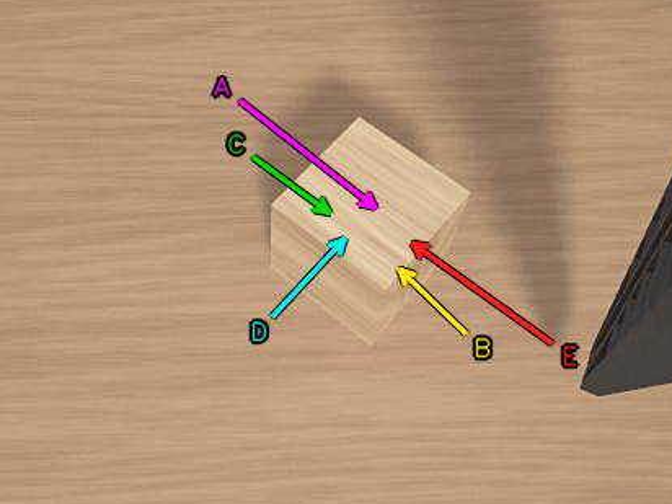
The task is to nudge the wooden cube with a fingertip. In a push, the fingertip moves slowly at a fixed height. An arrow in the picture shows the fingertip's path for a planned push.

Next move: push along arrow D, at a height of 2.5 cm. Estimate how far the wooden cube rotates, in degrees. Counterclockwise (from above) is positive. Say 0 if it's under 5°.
0
